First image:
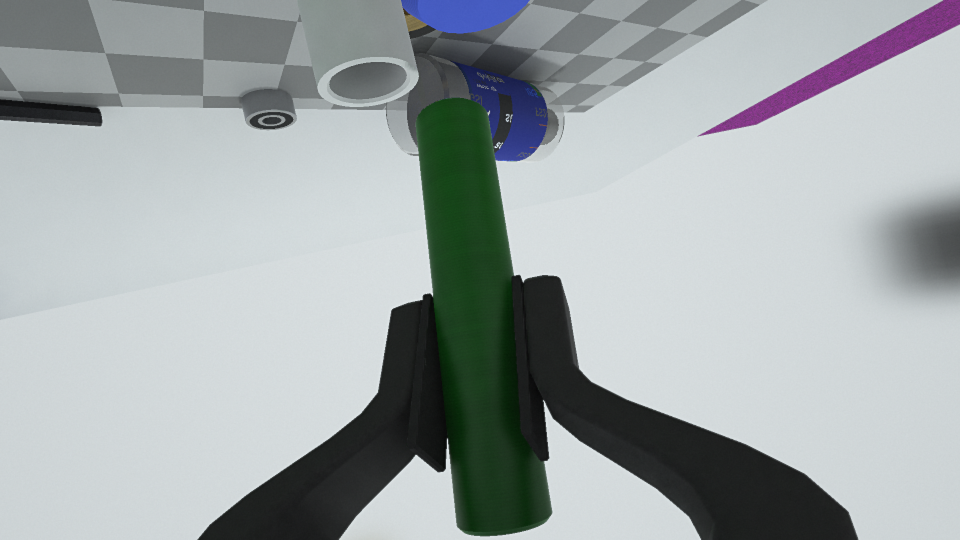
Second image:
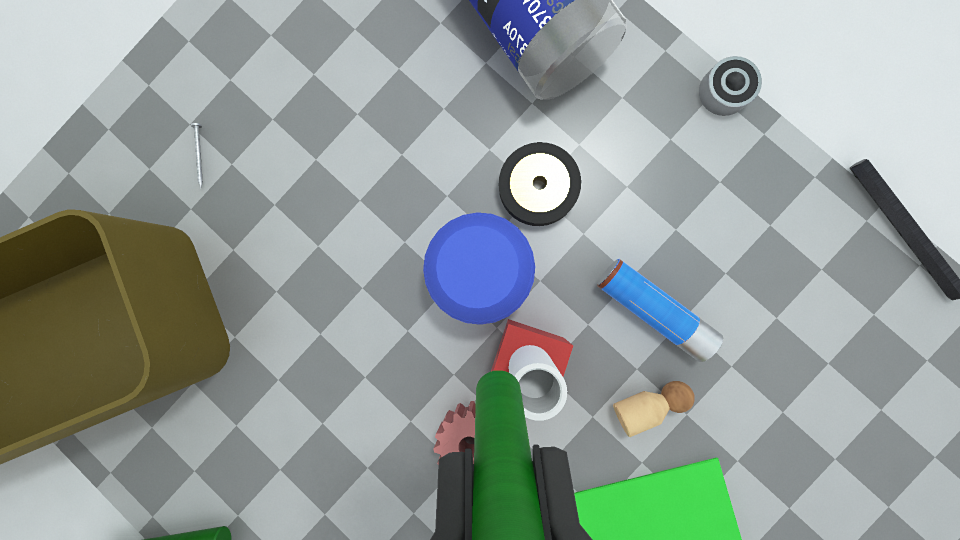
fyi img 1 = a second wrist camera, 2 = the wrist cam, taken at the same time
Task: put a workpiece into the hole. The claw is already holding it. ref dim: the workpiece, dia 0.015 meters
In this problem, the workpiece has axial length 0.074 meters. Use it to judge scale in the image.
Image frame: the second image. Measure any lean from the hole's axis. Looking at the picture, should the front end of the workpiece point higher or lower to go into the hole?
lower

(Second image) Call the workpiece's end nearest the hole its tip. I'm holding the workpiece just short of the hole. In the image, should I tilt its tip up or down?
Down

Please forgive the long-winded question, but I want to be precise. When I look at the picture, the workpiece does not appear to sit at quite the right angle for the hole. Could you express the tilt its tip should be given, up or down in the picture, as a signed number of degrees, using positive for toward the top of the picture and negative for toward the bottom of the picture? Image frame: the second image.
-17.0°

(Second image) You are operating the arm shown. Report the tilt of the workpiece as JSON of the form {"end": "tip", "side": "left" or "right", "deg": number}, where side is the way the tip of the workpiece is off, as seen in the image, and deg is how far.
{"end": "tip", "side": "left", "deg": 2.6}

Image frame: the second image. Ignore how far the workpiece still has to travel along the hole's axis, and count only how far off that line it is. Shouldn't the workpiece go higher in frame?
No

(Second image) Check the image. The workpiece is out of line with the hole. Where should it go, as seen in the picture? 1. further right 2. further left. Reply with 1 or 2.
1

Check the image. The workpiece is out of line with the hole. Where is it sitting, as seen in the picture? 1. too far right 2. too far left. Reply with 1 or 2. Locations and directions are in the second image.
2

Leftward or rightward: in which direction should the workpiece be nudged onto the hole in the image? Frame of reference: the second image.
Rightward
